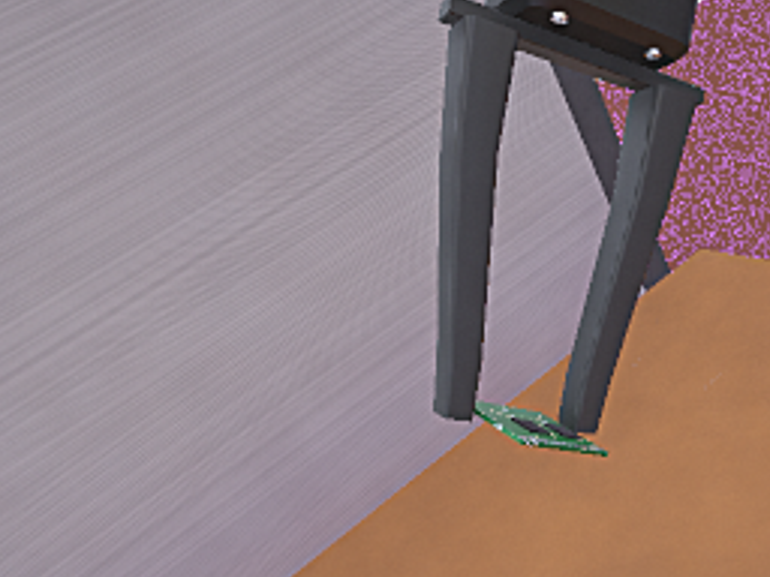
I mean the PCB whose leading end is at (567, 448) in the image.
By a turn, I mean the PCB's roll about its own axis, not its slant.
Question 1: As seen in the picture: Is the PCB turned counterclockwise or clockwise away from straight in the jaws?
Clockwise
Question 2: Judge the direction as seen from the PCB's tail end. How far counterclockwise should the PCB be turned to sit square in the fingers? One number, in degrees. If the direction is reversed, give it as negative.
-5.4
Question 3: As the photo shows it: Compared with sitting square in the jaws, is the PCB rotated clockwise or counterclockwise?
Clockwise
